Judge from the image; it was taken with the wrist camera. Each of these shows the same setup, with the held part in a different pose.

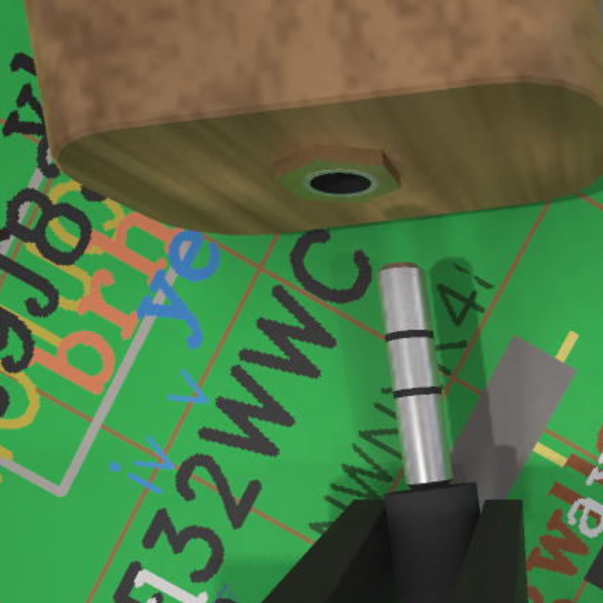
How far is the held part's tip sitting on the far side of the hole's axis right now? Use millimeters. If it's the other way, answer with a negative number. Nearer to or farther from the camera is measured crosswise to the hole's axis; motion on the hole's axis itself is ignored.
9.9
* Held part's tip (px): (399, 266)
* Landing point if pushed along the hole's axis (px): (392, 210)
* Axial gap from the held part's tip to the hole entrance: 7.3 mm

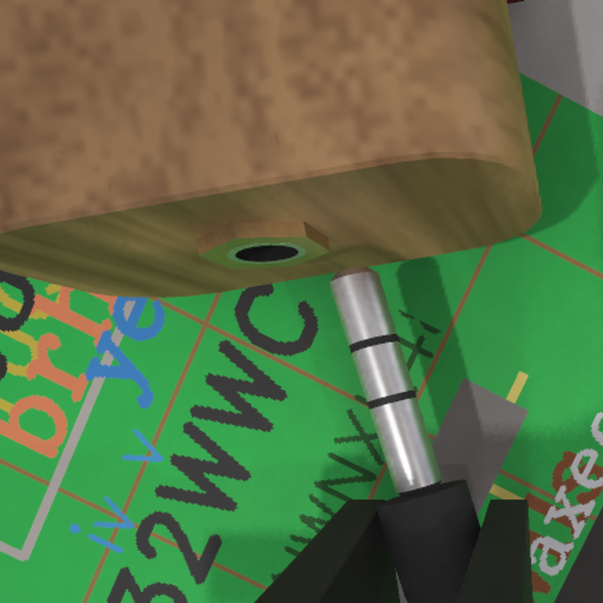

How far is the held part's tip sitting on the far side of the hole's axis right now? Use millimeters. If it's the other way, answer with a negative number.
6.1
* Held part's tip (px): (351, 271)
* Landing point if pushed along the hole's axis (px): (349, 260)
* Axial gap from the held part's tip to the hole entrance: 1.4 mm

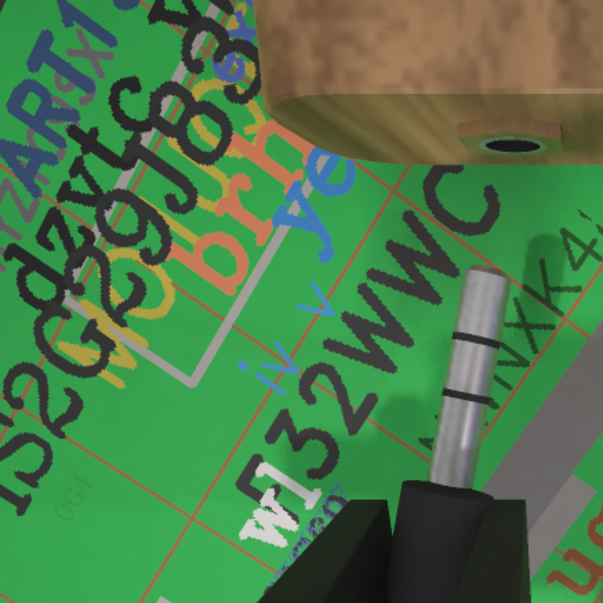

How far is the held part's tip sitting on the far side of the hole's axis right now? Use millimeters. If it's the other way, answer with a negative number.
2.2
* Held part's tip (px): (489, 269)
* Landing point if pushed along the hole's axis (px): (484, 149)
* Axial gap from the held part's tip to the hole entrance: 14.7 mm

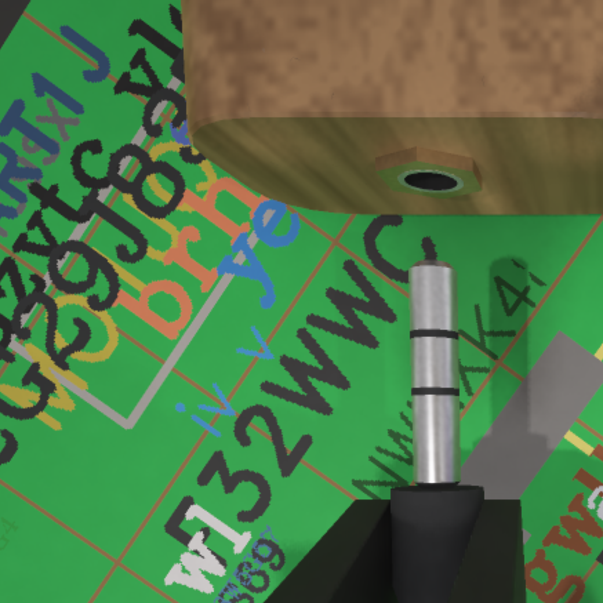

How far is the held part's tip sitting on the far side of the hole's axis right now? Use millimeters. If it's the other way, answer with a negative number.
0.0
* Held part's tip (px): (432, 263)
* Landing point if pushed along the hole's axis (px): (431, 181)
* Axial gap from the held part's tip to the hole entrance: 10.6 mm

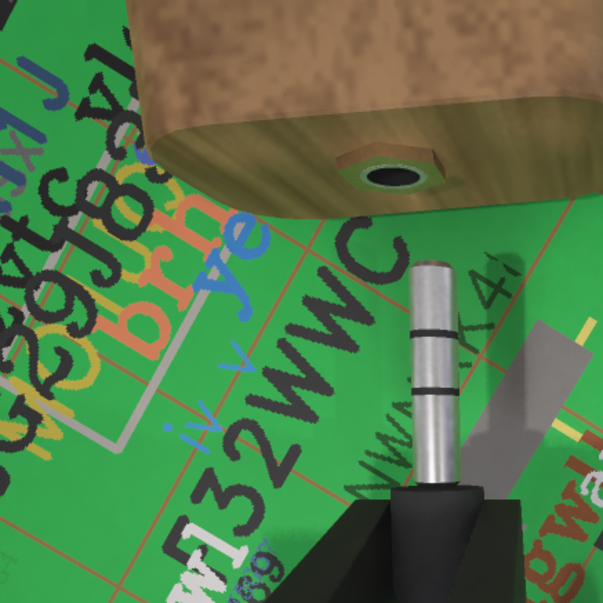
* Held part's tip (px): (432, 263)
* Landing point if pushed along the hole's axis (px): (423, 174)
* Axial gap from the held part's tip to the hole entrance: 11.5 mm

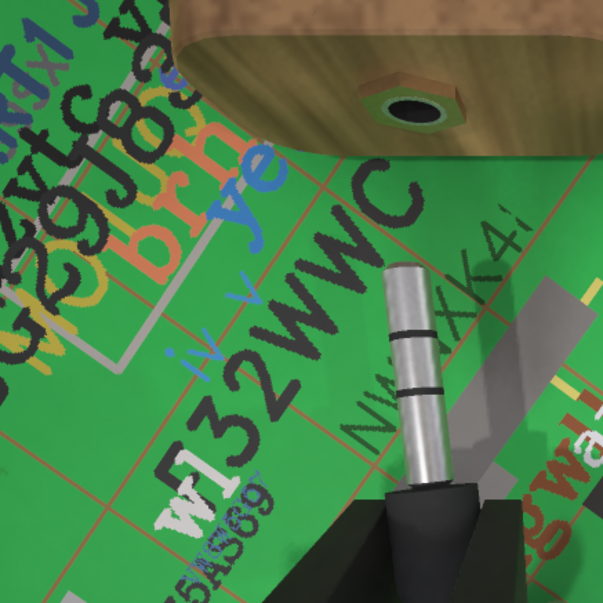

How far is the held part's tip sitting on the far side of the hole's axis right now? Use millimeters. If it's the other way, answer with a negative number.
-1.3
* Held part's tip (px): (404, 265)
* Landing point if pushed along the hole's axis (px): (400, 105)
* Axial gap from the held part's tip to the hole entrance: 20.4 mm

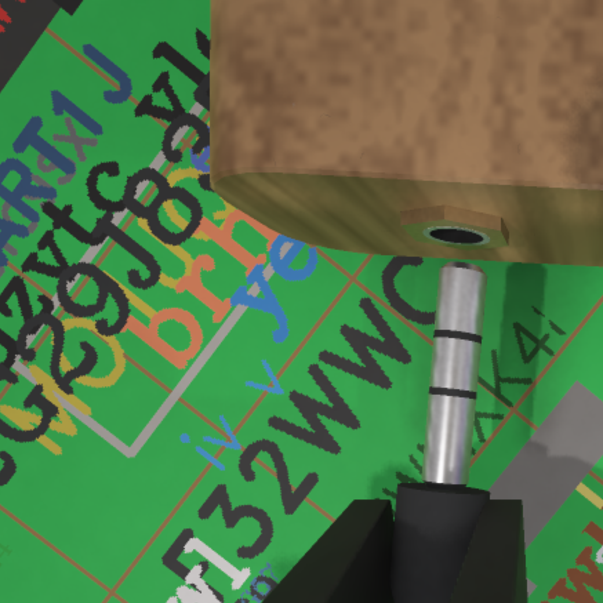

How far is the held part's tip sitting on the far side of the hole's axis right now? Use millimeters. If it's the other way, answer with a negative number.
3.3
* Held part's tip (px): (464, 265)
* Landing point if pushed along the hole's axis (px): (465, 243)
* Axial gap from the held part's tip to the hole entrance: 2.9 mm

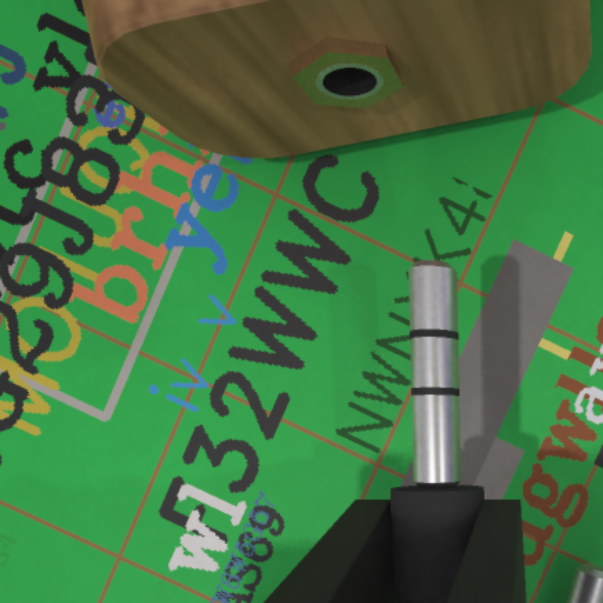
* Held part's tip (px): (432, 263)
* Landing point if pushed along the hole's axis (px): (394, 75)
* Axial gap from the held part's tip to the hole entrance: 24.7 mm
